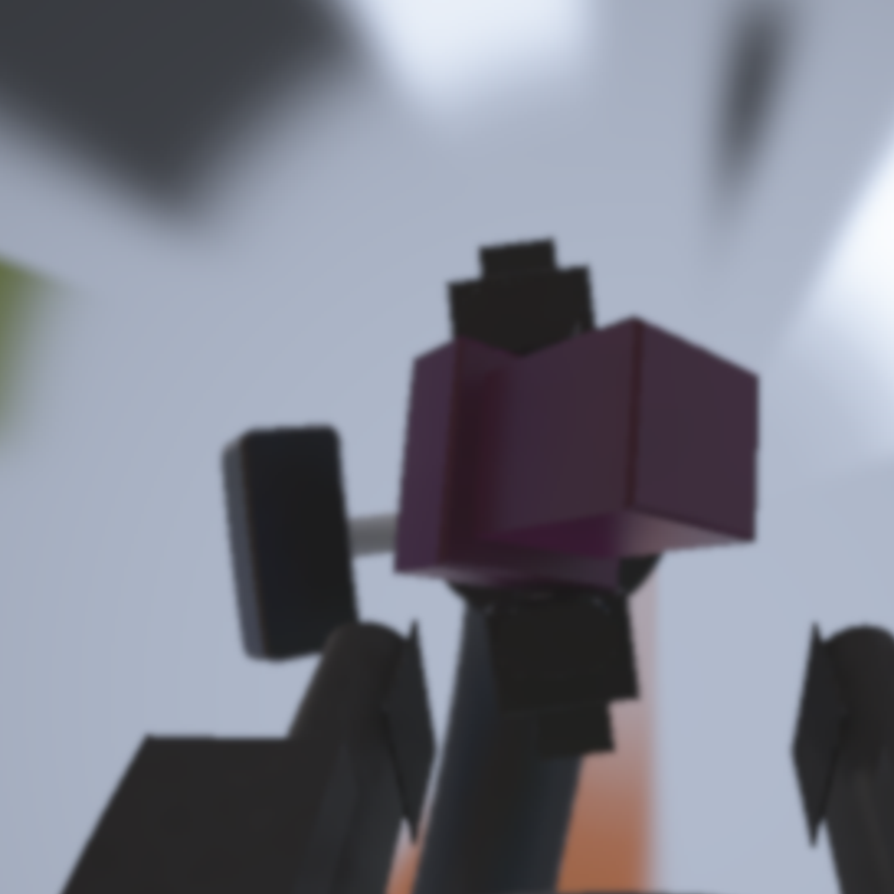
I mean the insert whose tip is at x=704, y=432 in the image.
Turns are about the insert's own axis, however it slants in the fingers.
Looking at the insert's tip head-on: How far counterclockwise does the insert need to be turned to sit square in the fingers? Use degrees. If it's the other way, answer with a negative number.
13.4
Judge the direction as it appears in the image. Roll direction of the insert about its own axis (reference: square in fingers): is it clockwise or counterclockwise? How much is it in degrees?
Clockwise, 13.4°
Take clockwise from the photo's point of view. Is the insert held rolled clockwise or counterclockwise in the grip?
Clockwise
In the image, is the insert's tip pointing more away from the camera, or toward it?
Toward
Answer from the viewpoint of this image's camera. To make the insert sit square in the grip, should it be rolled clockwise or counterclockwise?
Counterclockwise
